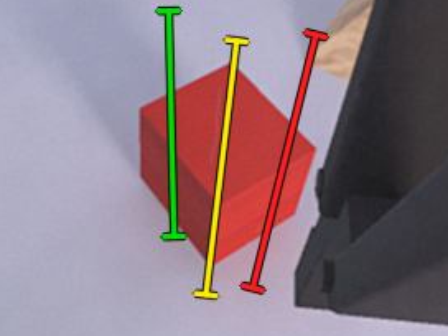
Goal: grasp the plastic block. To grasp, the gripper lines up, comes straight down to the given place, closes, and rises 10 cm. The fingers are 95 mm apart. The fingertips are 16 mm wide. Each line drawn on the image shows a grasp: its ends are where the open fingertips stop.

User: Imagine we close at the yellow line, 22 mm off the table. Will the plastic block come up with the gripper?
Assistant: Yes
